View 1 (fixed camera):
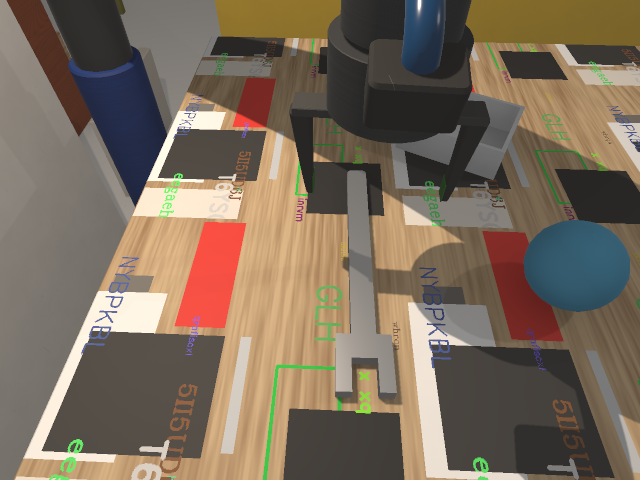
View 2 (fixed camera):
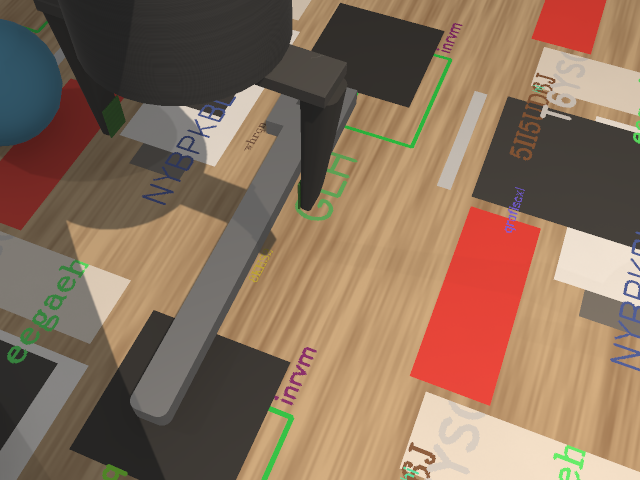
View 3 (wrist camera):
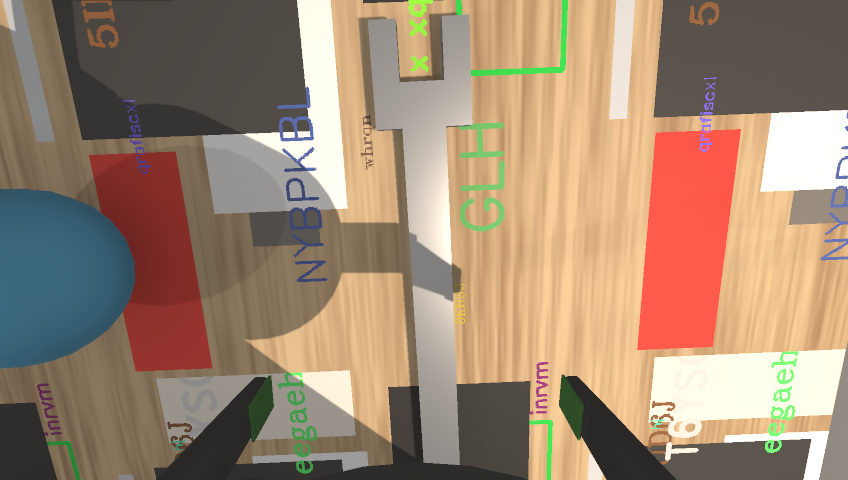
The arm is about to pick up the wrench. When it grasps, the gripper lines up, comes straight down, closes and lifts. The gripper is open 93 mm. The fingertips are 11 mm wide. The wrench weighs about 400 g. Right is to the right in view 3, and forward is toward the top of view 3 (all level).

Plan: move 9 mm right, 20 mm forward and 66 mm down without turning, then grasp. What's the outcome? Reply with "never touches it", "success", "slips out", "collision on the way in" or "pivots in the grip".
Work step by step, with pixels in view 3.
Open fingertips: (336, 271) and (533, 271)
Their height above the table: 6 mm
Way in: clear.
The fingers overlap it by 5 mm from their tips.
Width at the pads: 19 mm
Once gripped, the pads press on it head-on.
Weight: about 400 g
Center of mass: (430, 256), 7 mm horizontally from the middle of where it's gripped
The pads can hold that.
Answer: success

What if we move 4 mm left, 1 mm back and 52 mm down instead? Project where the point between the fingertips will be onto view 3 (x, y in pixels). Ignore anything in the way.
(408, 325)

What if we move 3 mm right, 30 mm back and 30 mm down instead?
(425, 413)

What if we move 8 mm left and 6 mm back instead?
(392, 407)

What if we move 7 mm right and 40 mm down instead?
(434, 334)

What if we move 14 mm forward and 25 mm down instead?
(417, 318)

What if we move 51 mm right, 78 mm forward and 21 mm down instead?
(570, 145)

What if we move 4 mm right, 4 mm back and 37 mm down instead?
(427, 346)
